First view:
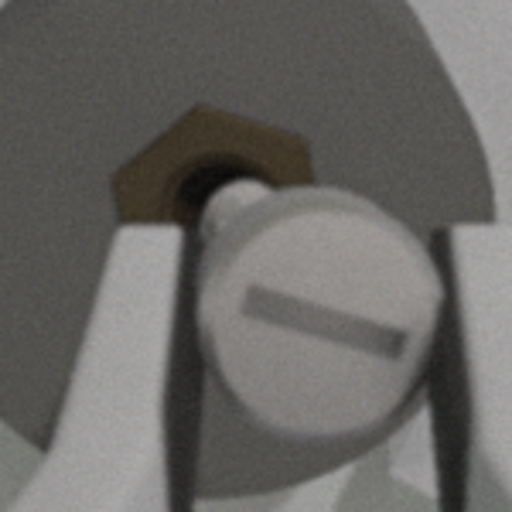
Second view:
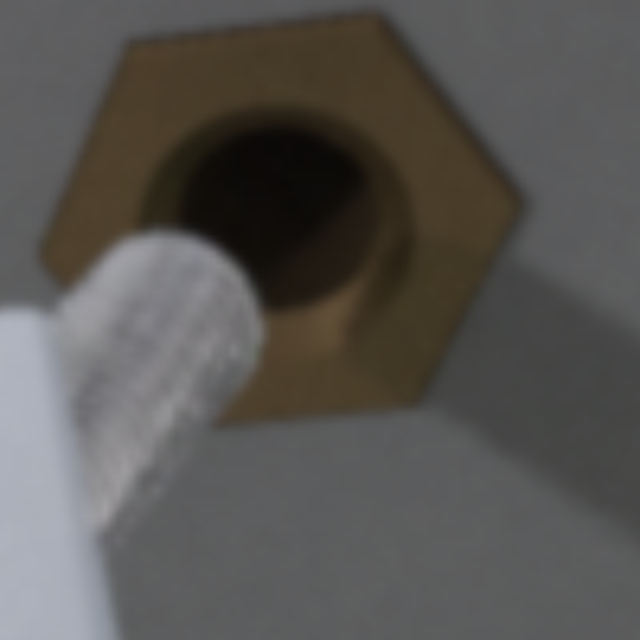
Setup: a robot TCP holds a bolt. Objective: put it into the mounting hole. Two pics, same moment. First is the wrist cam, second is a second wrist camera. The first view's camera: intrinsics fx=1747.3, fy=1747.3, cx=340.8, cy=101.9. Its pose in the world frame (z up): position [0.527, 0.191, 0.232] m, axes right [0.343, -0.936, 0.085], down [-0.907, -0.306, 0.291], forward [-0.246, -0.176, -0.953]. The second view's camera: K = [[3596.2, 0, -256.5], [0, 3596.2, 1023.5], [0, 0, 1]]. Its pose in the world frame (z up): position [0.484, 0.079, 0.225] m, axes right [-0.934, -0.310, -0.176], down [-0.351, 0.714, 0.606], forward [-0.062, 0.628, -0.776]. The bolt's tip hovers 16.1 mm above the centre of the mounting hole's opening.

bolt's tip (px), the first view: (245, 226)
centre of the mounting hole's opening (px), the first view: (220, 213)
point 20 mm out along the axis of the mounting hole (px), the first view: (224, 279)
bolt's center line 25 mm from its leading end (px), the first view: (273, 260)
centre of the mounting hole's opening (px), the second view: (275, 235)
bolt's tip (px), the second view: (172, 321)
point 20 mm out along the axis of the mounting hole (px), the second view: (251, 406)
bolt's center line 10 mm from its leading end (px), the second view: (109, 394)
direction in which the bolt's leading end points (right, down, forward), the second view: [0.40, -0.51, 0.76]
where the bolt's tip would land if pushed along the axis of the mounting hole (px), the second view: (196, 189)
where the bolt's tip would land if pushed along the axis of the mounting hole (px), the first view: (241, 177)
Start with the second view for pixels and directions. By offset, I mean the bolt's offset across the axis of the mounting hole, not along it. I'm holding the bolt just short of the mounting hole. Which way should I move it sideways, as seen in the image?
Right.
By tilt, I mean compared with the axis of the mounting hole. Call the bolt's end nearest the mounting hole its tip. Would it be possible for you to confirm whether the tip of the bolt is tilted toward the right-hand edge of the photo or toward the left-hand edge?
It is tilted toward the right-hand edge.
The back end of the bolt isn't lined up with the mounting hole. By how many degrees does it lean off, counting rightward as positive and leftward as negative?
-14°
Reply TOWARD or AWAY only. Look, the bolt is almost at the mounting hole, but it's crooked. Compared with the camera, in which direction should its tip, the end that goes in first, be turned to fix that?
TOWARD
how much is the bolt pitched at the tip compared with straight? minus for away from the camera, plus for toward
-3°
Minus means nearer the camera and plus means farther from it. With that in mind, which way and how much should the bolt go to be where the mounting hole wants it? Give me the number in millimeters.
+2 mm
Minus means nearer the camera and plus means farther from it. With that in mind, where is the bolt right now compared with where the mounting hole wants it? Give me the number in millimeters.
-2 mm
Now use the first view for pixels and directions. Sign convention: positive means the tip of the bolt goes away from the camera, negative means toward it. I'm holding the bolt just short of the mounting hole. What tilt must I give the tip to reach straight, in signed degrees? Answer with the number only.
-13
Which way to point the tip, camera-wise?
Toward the camera.
